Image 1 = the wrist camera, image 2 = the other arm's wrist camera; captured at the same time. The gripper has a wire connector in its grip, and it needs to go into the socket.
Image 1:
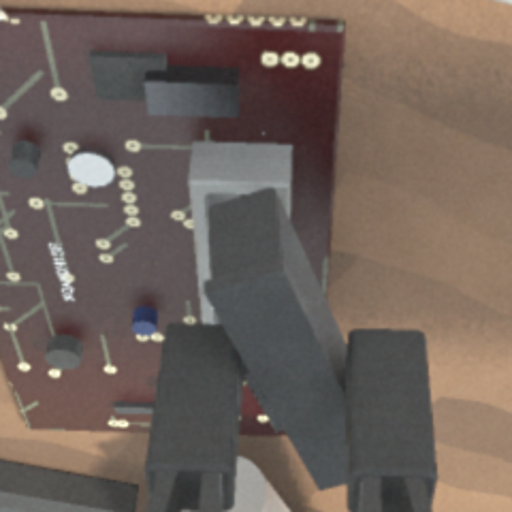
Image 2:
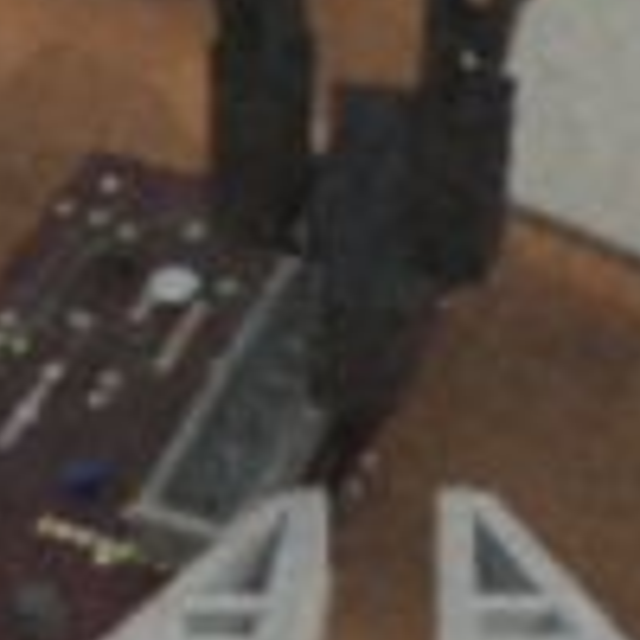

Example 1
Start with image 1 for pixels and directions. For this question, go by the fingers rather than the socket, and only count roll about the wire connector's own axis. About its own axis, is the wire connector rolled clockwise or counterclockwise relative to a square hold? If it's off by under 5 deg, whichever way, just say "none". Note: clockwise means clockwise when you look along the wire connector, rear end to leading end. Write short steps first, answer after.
Across its leading end, its midline runs from [262, 313] to [324, 295]
Square in the fingers, that would run from [260, 306] to [326, 303]
So it's rolled about 20° counterclockwise
=> counterclockwise

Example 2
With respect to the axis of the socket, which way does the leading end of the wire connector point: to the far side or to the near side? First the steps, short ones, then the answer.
If it were straight, the wire connector would be seen about 52° from end-on
It's seen about 45° from end-on
Its rear end leans 52 - 45 = 7° to the near side, so its leading end points to the far side
=> far side

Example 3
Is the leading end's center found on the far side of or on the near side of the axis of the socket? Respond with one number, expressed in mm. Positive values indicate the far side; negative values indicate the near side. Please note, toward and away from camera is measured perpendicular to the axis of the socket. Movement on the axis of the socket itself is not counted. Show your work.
Image 1: leading end at [293, 304], socket at [243, 292]
Image 2: leading end at [349, 296], socket at [263, 388]
Let g be the gap along the axis, d the offset away from image 1's camera, and s the offset to the right in image 1
s ≈ 6.8 mm
In image 1 it looks 1.1 mm out along the axis: 0.78 g + 0.62 d - 0.02 s = 1.1
In image 2 it looks 9.5 mm out along the axis: 0.69 g - 0.64 d - 0.34 s = 9.5
Solving: g = 8.8 mm, d = -9.0 mm
=> -9.0

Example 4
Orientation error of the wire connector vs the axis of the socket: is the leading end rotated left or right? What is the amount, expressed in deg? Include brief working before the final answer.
Leading end at [293, 304]
10 mm back along its center line: [300, 361]
If it were straight, that would be at [291, 368]
The difference has a component of 7.9 px right
At about 8.06 px/mm, that's 7.9 / 8.06 = 1.0 mm
Its rear end leans asin(1.0 / 10) = 6° that way, so its leading end points left
=> left, 6 deg

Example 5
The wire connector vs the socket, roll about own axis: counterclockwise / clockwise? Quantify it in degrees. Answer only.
counterclockwise, 20 deg

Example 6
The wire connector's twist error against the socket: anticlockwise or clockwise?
The twist error is anticlockwise.
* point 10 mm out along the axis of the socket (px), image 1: [240, 350]
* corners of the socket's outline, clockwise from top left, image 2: [293, 266], [364, 284], [229, 527], [149, 504]
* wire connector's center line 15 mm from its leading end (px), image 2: [366, 188]
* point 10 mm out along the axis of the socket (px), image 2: [258, 324]
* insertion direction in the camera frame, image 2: [-0.01, 0.74, 0.68]
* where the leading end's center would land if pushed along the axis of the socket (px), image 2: [350, 351]
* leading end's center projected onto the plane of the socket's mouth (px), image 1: [295, 253]

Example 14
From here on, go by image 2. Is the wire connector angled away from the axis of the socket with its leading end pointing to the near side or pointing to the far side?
near side

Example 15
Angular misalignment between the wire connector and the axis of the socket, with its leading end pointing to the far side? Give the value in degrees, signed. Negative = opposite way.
-4
